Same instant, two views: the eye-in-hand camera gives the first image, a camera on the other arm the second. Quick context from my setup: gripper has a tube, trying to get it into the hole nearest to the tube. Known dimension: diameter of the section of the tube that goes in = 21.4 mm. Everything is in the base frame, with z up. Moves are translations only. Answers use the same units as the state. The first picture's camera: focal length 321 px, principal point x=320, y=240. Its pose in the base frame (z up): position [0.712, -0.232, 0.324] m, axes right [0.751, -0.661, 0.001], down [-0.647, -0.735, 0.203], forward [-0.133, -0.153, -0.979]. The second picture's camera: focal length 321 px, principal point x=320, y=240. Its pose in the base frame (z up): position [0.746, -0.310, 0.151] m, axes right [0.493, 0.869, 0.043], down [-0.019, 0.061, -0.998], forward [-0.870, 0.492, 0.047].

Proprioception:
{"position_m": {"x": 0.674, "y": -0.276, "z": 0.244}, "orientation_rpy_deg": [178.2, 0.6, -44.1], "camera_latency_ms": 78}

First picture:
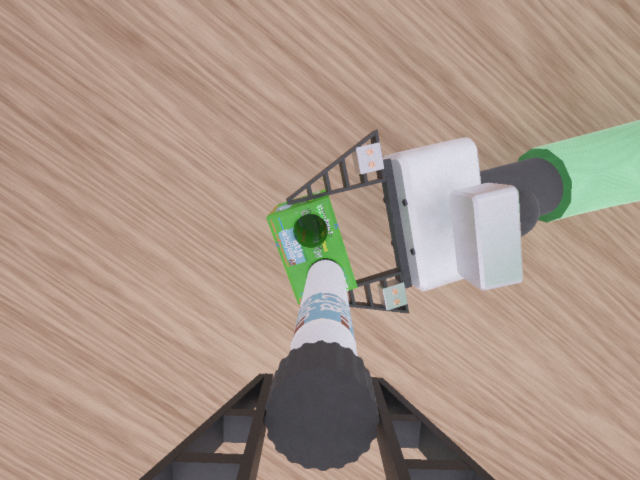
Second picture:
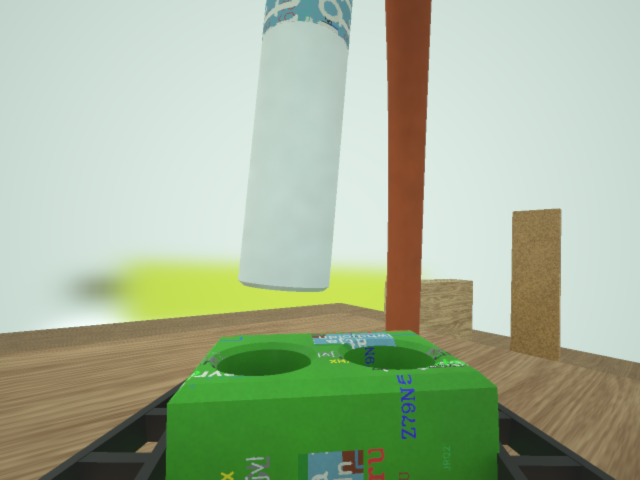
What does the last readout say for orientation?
[178.2, 0.6, -44.1]
